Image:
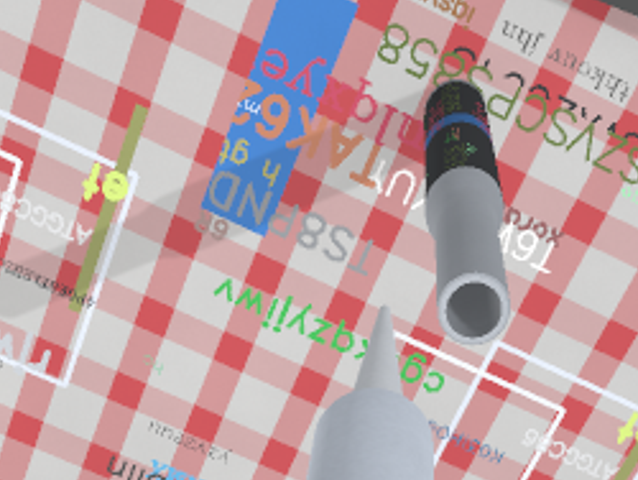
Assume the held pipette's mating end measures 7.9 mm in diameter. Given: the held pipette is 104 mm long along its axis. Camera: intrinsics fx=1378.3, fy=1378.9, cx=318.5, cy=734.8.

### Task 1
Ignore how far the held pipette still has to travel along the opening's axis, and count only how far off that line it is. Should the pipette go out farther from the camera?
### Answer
Yes
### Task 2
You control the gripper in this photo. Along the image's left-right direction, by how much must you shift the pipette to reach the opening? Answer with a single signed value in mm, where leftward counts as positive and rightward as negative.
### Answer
-12.7 mm
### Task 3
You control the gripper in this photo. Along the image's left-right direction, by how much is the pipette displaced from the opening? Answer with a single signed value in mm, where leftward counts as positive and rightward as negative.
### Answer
+12.7 mm
